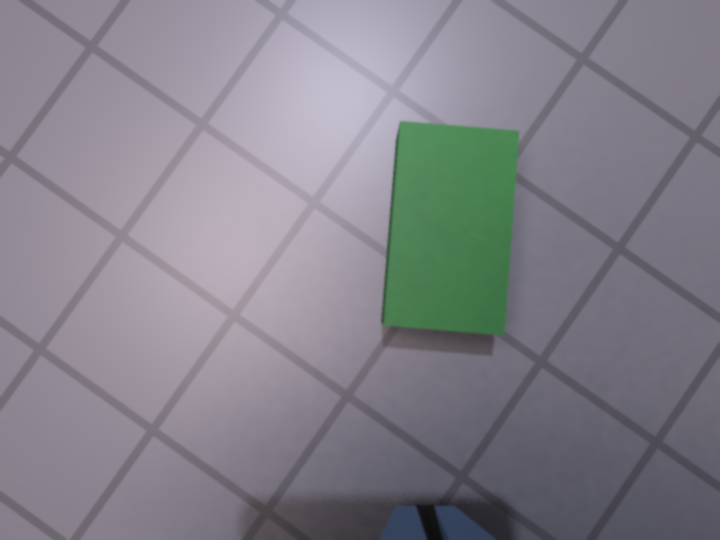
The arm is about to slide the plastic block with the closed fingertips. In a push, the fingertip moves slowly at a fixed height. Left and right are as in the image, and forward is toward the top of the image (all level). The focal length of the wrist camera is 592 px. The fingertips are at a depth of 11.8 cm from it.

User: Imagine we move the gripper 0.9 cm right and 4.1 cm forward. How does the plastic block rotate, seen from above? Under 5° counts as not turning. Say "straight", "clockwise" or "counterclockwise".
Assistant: counterclockwise
